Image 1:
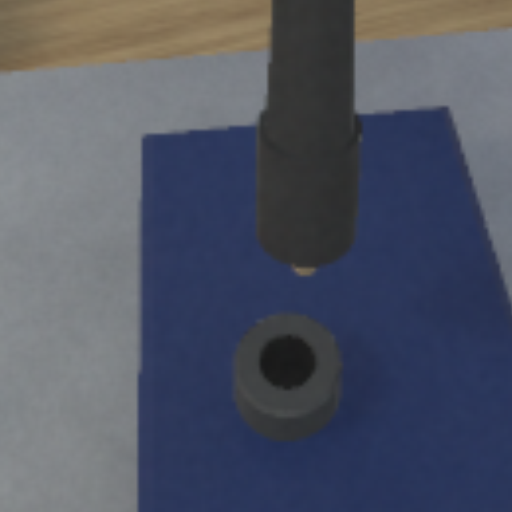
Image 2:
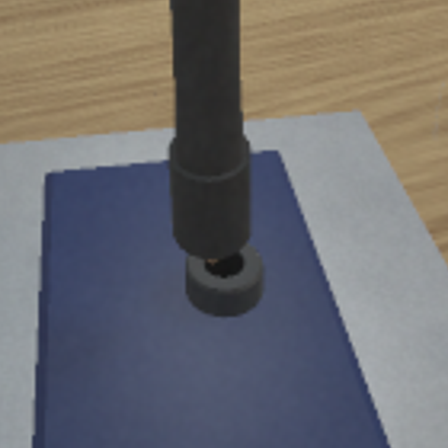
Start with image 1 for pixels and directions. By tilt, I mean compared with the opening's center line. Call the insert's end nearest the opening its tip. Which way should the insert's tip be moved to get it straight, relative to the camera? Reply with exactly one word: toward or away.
away
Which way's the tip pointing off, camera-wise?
Toward the camera.
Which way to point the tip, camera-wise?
Away from the camera.
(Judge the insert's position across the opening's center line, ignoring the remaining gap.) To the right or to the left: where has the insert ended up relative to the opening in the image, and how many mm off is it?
To the right, 1.6 mm
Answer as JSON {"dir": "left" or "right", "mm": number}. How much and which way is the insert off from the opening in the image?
{"dir": "right", "mm": 1.6}
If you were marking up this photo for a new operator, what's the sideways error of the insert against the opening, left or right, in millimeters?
Right, 1.6 mm
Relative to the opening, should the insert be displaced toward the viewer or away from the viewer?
Toward the viewer
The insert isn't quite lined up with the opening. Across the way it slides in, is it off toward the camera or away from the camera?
away
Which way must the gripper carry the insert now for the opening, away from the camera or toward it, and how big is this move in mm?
Toward the camera, 5.8 mm.
